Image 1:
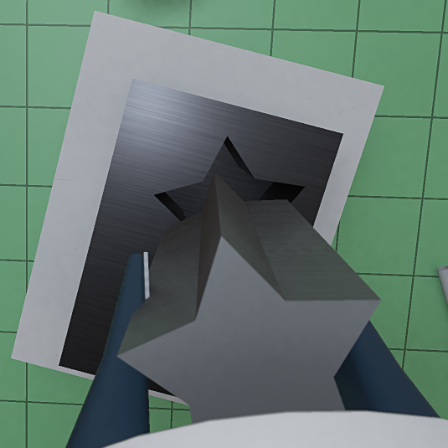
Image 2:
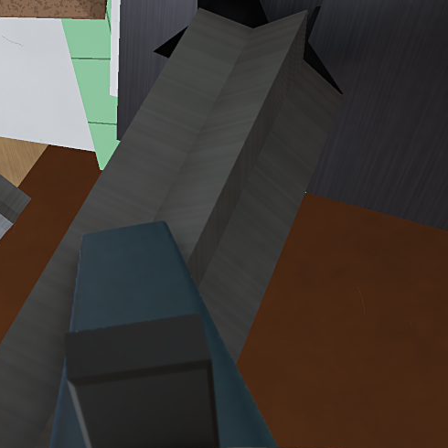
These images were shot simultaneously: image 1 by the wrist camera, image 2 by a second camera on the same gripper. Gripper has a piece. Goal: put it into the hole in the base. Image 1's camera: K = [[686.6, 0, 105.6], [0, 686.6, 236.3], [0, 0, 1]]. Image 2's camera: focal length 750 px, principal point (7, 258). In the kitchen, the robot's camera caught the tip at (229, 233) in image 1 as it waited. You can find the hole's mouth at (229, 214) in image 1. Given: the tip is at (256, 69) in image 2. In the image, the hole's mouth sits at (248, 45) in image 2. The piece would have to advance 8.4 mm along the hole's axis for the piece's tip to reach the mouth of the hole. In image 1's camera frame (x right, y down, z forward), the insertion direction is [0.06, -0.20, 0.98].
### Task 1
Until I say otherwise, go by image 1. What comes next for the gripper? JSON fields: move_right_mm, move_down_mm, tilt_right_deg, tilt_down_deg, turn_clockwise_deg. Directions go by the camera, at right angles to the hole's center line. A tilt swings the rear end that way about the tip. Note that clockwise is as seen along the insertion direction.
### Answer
{"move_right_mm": 0.9, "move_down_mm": -4.3, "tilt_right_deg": 5, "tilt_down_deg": 1, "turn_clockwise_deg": 12}
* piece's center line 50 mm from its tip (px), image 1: (236, 271)
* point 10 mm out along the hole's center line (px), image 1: (233, 220)
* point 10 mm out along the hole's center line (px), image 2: (234, 69)
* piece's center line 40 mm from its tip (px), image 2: (192, 198)
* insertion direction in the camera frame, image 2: [0.48, -0.70, 0.54]
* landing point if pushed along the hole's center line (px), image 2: (267, 48)
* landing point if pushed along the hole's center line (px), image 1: (226, 228)
